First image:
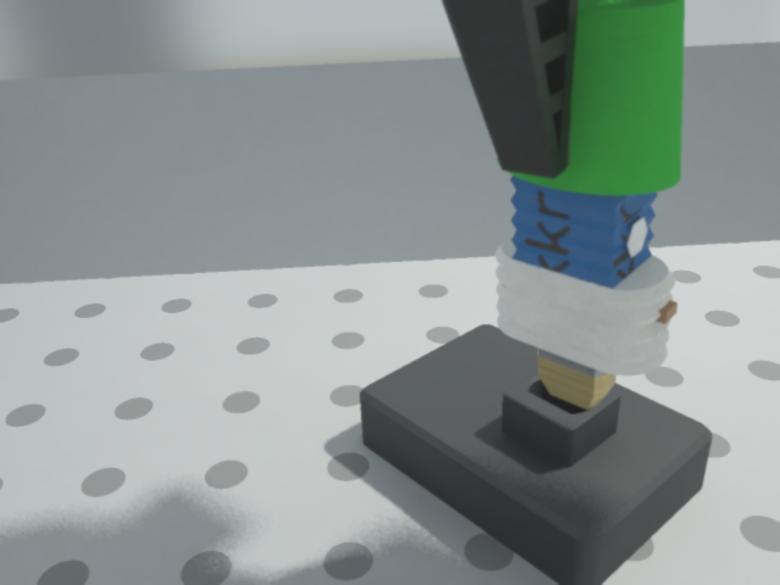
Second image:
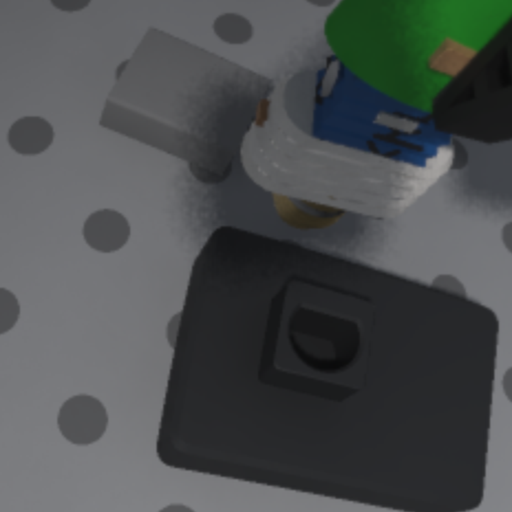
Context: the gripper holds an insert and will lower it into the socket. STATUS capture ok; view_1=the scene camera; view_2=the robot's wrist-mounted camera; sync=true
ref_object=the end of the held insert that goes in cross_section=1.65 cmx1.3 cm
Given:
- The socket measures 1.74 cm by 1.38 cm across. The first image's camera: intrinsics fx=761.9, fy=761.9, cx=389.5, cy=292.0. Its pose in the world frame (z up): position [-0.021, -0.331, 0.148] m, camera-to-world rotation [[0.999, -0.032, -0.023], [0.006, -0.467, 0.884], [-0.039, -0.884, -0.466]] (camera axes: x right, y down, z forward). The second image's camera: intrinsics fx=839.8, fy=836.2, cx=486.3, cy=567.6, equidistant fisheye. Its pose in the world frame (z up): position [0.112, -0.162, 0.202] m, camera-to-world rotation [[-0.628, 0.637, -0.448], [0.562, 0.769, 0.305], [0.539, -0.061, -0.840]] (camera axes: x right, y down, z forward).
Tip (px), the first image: (575,394)
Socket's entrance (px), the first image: (561,392)
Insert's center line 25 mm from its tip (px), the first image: (579,296)
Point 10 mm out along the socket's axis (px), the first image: (564,360)
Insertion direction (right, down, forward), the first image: [0.04, 0.88, 0.47]
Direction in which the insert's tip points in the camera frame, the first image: [0.09, 0.86, 0.50]
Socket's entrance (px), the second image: (327,333)
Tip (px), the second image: (299,206)
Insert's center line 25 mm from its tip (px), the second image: (349,144)
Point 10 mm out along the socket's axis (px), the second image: (344,319)
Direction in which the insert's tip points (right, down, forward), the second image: [-0.55, 0.13, 0.83]
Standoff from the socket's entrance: 17.7 mm
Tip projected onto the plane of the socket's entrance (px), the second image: (272,239)
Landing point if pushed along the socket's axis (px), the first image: (570,457)
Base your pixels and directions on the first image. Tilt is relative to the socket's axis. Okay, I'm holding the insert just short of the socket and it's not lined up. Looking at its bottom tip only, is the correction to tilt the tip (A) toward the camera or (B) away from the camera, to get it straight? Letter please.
A
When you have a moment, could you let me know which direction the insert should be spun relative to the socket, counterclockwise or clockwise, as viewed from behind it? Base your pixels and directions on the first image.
Clockwise
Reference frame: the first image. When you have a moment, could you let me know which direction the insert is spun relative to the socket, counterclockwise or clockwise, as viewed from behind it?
Counterclockwise
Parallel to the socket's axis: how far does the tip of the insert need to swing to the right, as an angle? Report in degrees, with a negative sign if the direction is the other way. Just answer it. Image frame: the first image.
-2.5
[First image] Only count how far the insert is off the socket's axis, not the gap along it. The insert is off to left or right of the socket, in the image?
Right
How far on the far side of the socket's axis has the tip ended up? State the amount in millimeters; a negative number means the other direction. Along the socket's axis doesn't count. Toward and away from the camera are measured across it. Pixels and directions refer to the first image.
-25.6
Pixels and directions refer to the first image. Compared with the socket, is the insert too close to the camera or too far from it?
Too close
